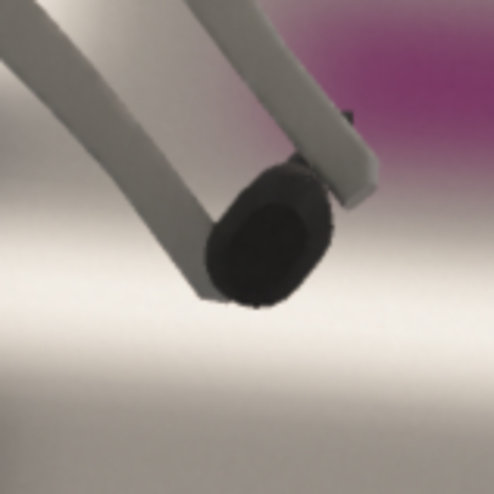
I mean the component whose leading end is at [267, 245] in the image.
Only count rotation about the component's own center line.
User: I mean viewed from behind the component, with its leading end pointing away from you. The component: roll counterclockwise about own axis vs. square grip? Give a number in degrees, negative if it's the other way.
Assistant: -14.0
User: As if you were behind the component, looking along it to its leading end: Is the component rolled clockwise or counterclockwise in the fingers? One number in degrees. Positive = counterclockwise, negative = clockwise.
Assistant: -14.0
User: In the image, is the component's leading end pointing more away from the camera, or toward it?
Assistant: Toward
